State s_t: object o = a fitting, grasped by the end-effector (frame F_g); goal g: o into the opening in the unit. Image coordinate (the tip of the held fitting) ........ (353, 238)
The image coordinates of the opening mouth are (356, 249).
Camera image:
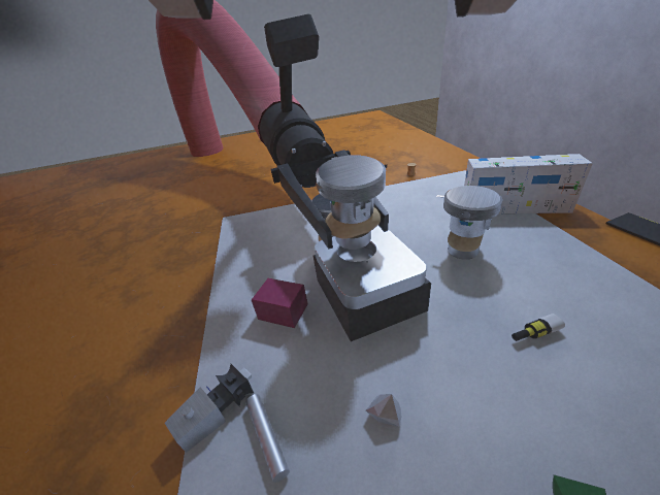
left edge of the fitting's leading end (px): (336, 239)
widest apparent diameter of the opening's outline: 38 px
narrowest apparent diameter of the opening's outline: 22 px
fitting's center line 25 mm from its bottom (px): (352, 215)
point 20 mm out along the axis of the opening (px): (355, 230)
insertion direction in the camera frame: [0.11, 0.81, 0.58]
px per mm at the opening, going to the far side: 0.7
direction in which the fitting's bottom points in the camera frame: [0.09, 0.74, 0.67]
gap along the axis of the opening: 12 mm
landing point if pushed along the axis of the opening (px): (354, 248)
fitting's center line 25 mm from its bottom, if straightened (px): (351, 213)

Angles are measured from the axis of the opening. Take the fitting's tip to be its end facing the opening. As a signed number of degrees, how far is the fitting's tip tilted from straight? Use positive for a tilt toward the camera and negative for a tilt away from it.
-6°
